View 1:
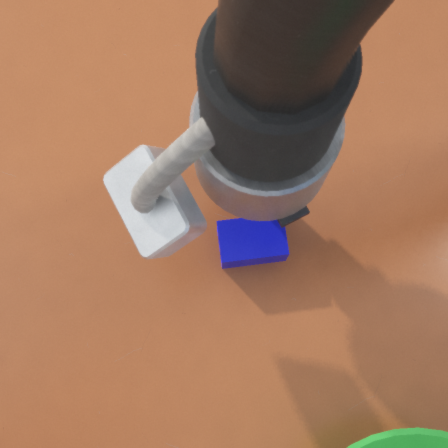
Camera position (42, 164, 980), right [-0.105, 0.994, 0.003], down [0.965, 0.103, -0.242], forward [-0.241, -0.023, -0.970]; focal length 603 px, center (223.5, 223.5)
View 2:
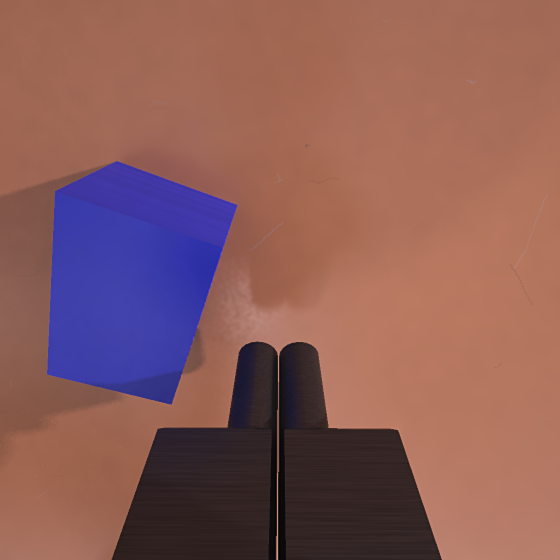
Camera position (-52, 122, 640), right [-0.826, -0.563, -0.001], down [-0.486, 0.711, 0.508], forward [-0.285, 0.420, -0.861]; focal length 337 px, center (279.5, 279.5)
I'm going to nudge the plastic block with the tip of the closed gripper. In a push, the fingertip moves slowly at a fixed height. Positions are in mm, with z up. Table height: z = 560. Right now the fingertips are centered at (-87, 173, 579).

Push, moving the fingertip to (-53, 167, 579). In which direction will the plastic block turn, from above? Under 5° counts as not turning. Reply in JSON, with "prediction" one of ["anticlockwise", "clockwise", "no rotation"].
{"prediction": "anticlockwise"}

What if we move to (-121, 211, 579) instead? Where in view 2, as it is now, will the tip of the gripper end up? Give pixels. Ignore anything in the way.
(300, 479)

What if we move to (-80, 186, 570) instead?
(236, 361)

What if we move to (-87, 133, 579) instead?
(389, 248)

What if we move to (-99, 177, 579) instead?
(310, 395)
